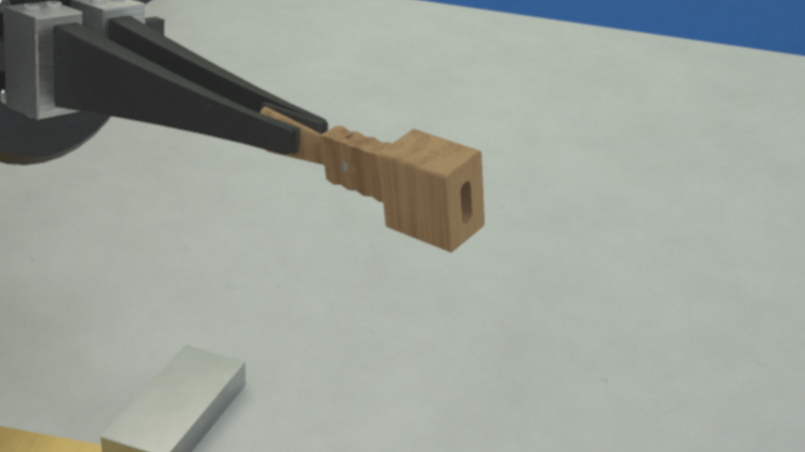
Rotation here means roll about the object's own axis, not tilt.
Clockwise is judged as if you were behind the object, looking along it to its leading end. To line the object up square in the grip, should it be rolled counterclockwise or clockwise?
counterclockwise

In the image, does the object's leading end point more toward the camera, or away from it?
toward
